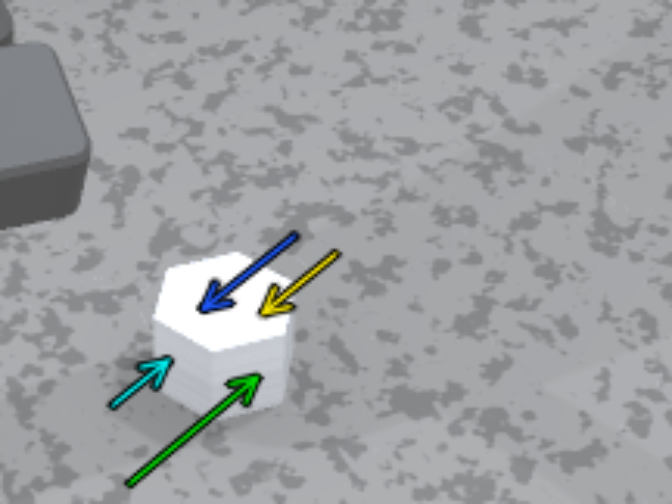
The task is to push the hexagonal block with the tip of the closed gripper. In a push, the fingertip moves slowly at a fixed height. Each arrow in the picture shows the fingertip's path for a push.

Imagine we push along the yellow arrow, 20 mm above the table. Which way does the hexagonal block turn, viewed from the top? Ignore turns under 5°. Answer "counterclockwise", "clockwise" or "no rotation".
clockwise
